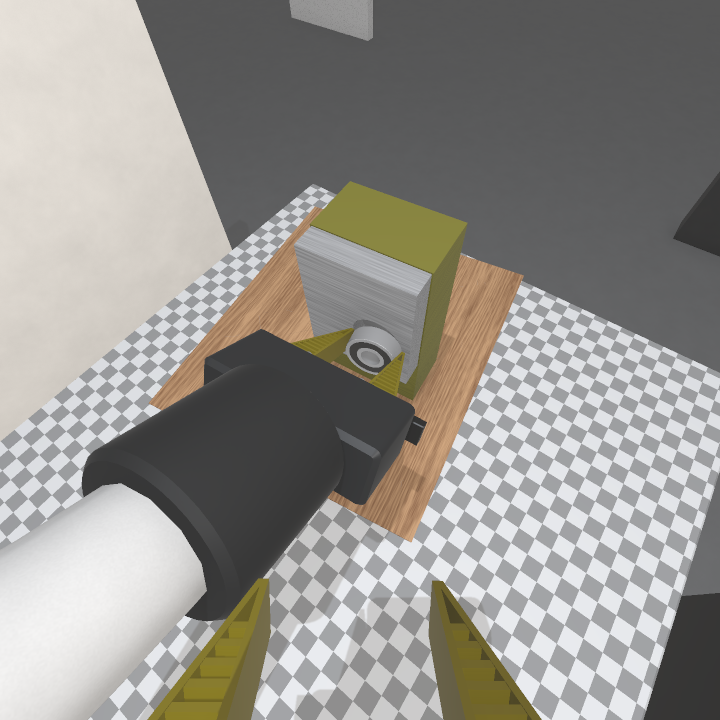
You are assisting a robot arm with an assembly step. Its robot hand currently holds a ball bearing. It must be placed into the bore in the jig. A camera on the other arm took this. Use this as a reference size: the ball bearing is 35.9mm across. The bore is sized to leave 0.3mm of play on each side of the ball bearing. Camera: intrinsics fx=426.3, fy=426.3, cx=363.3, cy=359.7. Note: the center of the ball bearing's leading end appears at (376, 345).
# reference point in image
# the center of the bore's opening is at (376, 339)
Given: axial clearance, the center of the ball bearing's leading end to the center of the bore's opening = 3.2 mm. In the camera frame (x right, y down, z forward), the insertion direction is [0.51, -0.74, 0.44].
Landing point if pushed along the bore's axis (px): (378, 341)
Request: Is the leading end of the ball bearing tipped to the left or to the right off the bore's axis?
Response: Left
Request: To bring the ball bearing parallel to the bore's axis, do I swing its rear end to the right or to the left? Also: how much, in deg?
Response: Left, 6 degrees
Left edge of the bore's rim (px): (354, 324)
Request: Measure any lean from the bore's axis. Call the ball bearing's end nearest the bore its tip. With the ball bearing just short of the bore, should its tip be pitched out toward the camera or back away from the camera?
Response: Out toward the camera
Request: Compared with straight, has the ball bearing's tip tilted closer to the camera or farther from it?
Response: Farther from the camera.
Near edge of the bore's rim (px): (383, 327)
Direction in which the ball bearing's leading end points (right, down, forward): [0.38, -0.74, 0.56]
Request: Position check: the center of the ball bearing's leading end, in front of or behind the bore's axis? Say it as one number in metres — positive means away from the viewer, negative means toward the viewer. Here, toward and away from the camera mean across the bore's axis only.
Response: 0.0006
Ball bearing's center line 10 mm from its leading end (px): (371, 356)
